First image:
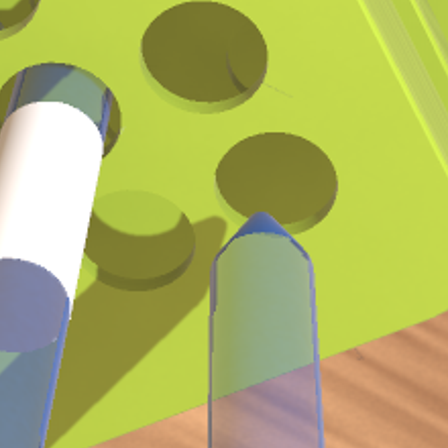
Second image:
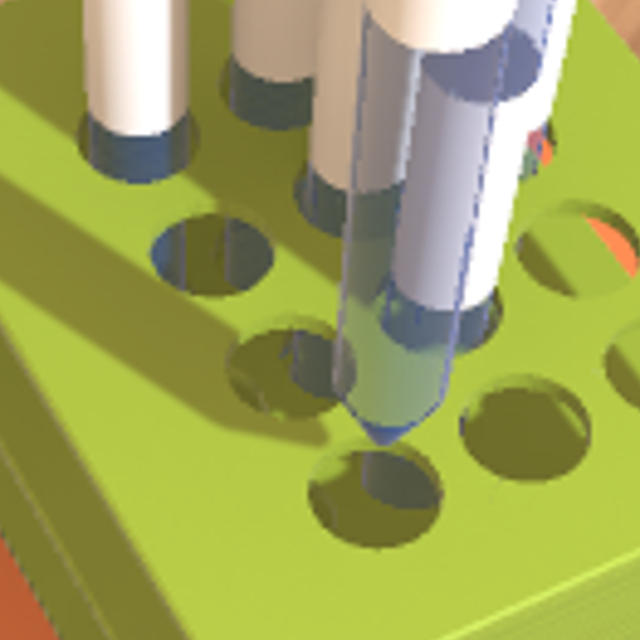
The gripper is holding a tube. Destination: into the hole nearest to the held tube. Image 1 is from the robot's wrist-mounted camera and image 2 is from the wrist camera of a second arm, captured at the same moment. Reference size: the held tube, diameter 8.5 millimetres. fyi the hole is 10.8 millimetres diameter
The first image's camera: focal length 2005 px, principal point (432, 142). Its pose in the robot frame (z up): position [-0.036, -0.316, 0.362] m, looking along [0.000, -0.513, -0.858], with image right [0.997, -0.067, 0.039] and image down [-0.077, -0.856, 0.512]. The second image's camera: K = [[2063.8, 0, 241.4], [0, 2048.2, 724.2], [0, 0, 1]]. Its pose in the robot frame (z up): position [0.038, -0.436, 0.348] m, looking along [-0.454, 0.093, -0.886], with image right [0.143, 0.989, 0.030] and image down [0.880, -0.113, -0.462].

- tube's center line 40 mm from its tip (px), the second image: (430, 65)

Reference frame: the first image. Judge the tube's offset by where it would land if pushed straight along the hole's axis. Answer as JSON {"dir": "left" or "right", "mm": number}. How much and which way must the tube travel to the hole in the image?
{"dir": "right", "mm": 1.1}
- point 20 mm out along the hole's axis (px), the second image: (400, 332)

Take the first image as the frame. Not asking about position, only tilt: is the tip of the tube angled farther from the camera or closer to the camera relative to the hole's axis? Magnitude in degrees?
closer, 1°
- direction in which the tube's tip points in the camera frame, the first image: [-0.09, -0.53, 0.84]
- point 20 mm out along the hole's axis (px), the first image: (268, 319)
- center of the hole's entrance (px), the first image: (275, 185)
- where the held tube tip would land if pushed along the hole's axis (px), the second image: (376, 480)
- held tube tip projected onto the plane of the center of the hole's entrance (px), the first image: (263, 183)

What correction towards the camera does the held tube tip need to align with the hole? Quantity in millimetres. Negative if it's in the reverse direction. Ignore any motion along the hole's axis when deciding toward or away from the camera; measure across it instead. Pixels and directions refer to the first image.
-0.1

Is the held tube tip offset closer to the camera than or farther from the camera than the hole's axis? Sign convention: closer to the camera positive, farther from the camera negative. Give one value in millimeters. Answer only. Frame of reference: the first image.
0.1

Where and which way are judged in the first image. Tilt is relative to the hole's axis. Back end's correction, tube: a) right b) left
b
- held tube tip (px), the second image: (383, 434)
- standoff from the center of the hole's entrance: 6.2 mm
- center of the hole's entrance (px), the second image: (375, 491)
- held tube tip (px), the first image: (260, 222)

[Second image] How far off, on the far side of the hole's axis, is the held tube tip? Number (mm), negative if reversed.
1.1

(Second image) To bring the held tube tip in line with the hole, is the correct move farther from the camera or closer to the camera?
closer
